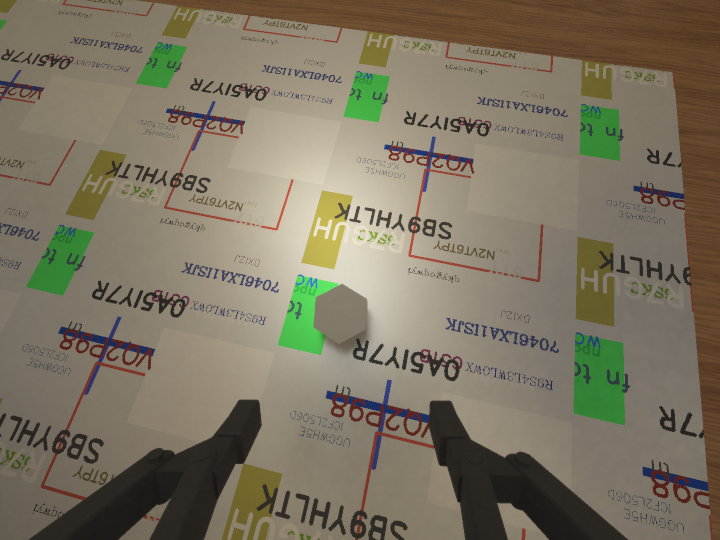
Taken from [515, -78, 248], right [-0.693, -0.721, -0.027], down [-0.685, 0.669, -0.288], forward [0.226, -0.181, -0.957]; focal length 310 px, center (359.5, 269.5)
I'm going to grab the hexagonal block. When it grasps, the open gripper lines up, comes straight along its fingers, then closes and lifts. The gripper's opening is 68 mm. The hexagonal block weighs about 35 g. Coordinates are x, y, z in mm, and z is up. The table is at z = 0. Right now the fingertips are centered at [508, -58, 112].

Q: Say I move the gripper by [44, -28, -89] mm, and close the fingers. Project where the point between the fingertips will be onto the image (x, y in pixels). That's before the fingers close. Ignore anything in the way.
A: [341, 318]

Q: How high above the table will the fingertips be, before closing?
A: 22 mm

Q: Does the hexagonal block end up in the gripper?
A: Yes
